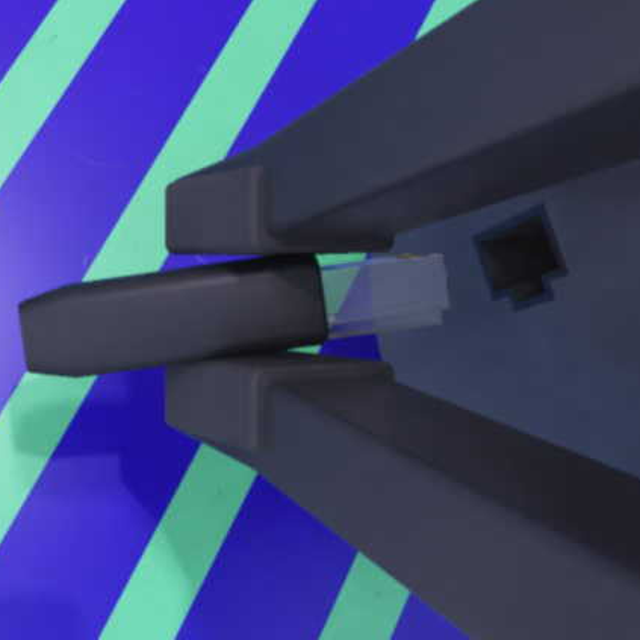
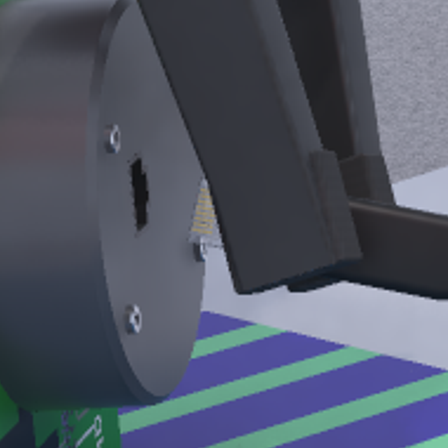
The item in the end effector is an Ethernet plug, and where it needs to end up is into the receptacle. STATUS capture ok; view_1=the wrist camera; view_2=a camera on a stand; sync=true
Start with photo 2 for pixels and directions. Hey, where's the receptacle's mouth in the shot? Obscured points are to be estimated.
(138, 194)
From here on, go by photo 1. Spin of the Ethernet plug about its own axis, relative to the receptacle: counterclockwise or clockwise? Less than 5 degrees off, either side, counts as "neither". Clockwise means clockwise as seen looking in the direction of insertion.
Clockwise
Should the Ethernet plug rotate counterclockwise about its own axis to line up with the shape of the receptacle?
Yes
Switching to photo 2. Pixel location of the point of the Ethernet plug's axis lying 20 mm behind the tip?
(308, 230)
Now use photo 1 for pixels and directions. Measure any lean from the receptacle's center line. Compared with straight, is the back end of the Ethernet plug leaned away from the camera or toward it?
Away from the camera
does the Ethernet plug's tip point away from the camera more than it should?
no
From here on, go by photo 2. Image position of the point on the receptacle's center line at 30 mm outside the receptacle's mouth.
(306, 184)
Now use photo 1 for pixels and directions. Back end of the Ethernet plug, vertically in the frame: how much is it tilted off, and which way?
2.5°, up
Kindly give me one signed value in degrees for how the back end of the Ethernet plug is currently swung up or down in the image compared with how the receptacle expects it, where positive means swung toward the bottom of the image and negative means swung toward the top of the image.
-2.5°
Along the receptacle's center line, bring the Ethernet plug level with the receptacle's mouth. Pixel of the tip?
(501, 266)
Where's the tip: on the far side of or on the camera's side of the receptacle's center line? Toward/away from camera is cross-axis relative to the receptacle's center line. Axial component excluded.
Far side
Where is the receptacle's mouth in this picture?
(516, 254)
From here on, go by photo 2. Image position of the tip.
(199, 209)
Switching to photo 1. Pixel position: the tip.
(430, 279)
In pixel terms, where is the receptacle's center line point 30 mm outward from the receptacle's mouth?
(297, 294)
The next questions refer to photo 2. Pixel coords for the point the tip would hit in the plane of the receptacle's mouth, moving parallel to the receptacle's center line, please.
(141, 212)
